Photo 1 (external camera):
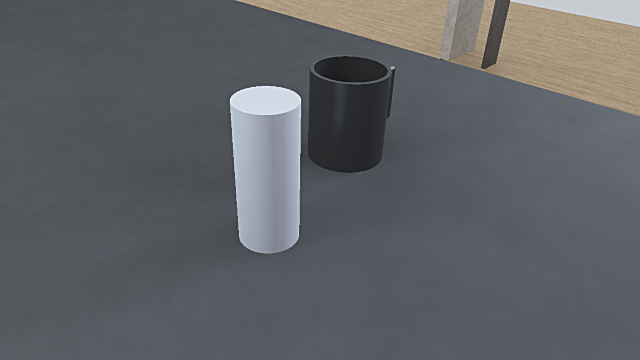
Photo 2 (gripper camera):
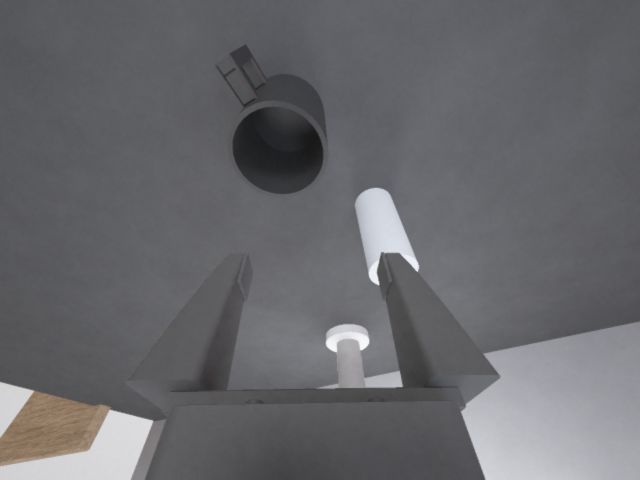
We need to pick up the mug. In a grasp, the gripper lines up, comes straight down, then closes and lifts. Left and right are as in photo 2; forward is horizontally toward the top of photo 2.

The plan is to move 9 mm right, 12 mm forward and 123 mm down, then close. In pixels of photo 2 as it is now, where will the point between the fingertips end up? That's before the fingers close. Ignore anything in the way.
(325, 140)

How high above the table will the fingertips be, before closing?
56 mm

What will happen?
It's held firmly, and lifts cleanly.
